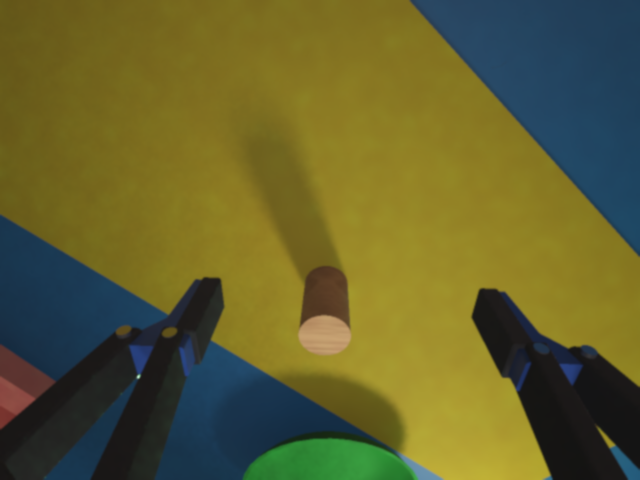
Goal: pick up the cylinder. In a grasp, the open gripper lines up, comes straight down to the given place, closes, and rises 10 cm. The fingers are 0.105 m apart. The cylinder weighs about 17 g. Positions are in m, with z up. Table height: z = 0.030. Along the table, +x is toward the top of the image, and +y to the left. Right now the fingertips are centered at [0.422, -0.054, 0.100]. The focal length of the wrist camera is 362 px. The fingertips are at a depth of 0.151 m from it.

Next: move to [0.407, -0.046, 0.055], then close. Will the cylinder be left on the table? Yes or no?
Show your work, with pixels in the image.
Open fingertips: [234, 266] and [426, 273]
Their height above the table: 0.025 m
Way in: clear.
Between the pads: nothing. They close 0.007 m to the side of it.
Answer: Yes
